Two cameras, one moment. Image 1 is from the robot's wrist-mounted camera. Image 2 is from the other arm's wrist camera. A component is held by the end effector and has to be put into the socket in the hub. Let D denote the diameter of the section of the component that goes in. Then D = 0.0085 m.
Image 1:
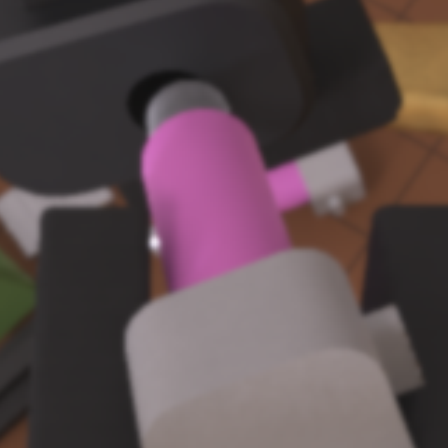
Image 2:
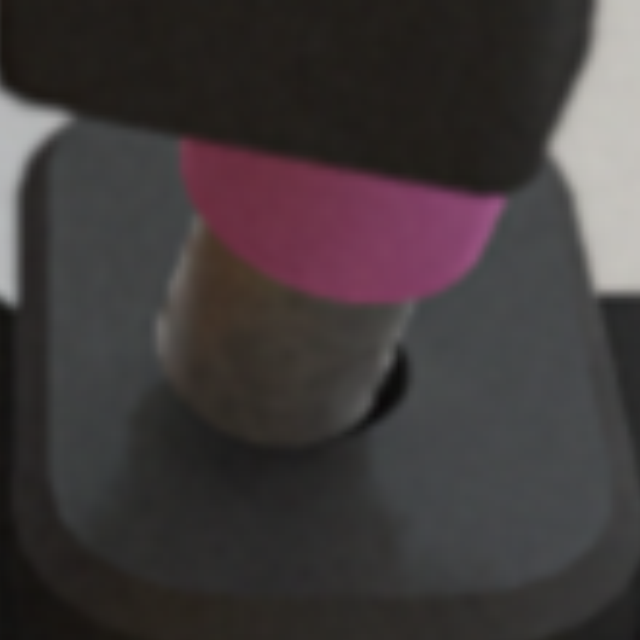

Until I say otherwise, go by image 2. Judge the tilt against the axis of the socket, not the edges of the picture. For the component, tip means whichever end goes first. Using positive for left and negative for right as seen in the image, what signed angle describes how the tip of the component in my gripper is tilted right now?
13.4°
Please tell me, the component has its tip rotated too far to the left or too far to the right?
Too far to the left.
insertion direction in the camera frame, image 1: [-0.01, -0.69, 0.73]
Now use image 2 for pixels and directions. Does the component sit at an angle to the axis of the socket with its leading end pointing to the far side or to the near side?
far side
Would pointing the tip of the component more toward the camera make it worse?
No
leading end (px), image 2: (263, 362)
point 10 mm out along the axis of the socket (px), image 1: (172, 172)
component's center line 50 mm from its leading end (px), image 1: (270, 413)
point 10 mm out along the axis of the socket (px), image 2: (300, 148)
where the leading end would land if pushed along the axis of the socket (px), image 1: (187, 107)
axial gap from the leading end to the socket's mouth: 1 mm
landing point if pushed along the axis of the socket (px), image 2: (262, 390)
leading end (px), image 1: (187, 116)
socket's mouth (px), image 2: (289, 368)
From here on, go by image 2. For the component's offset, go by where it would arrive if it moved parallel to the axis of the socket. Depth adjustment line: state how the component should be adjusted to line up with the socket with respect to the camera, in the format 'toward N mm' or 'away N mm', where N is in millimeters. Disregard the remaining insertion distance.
away 1 mm
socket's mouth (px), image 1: (171, 103)
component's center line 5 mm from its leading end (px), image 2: (299, 272)
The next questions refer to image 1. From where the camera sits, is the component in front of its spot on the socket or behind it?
behind
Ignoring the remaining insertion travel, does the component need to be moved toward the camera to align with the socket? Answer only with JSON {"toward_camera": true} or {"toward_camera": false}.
{"toward_camera": true}
